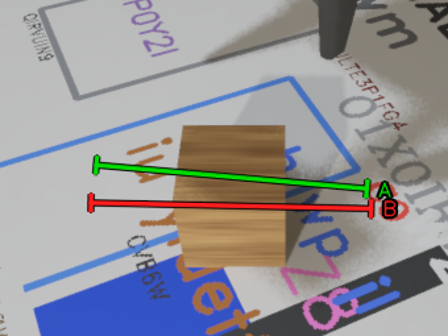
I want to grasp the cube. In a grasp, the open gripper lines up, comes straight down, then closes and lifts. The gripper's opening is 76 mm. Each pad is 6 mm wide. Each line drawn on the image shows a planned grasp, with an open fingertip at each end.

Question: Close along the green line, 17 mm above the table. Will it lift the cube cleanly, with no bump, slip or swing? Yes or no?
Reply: Yes
